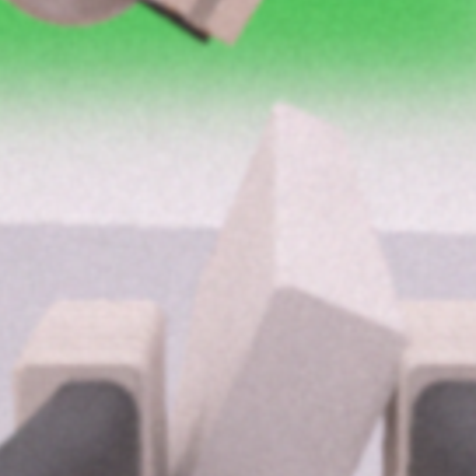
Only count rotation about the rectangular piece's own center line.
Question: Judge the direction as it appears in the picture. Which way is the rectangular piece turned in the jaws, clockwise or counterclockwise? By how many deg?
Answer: clockwise, 23°
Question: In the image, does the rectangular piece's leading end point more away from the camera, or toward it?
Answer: away
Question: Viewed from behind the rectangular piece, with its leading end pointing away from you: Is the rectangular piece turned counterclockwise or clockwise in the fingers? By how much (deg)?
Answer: clockwise, 23°
